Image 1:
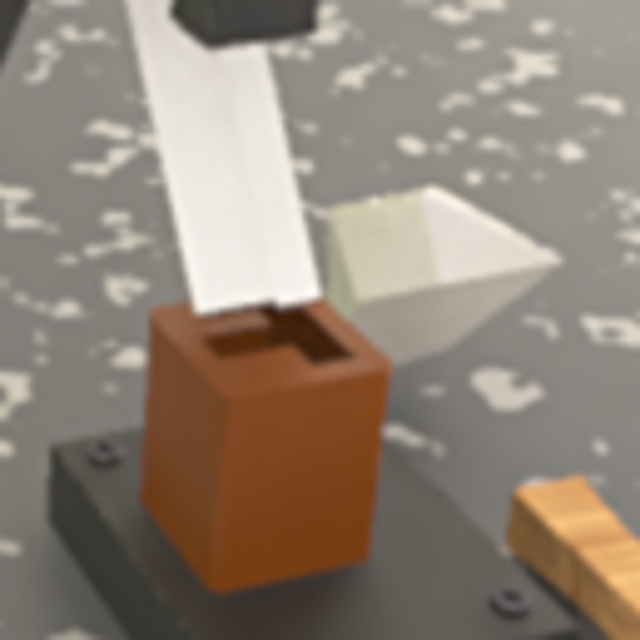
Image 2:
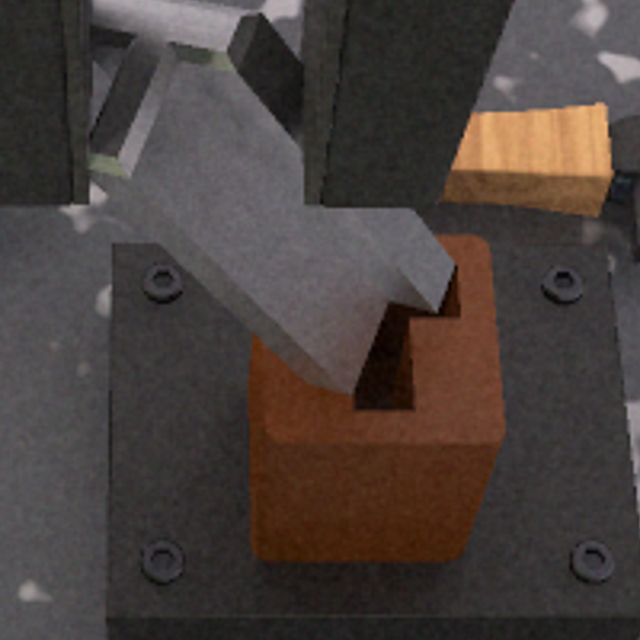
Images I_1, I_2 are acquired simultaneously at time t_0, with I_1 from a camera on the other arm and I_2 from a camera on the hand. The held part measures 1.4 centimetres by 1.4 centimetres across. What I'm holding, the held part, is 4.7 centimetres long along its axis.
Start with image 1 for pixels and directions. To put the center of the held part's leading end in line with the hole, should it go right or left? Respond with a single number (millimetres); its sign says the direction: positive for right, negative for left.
1.3
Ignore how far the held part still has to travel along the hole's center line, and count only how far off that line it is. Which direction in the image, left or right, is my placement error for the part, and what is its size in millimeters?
Left, 1.3 mm
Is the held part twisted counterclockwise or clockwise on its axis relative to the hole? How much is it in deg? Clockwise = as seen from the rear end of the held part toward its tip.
25° clockwise
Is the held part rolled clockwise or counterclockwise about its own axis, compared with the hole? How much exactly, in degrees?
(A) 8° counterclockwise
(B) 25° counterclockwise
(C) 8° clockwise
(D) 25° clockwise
D
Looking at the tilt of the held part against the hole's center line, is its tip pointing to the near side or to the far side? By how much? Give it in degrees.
19° to the near side
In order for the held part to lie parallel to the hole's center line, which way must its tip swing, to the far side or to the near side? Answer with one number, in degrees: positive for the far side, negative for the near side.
19
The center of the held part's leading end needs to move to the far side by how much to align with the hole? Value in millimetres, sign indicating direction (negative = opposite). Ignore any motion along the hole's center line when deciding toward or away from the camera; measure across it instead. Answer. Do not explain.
-1.6
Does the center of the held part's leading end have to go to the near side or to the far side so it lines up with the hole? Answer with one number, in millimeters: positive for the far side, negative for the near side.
-1.6
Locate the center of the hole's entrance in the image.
(267, 337)
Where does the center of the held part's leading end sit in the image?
(258, 305)
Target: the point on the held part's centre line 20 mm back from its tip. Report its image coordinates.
(221, 141)
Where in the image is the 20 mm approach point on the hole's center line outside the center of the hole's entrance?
(279, 186)
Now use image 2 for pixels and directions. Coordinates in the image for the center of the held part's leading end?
(361, 321)
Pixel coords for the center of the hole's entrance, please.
(380, 336)
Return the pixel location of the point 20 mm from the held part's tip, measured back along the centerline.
(278, 232)
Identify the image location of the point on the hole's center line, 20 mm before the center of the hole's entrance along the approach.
(403, 221)
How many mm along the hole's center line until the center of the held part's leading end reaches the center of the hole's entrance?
3.2 mm
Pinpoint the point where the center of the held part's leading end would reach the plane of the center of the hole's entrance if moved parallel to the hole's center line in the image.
(357, 338)
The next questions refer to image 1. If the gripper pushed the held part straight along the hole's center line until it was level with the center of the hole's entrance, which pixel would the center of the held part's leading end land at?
(256, 329)
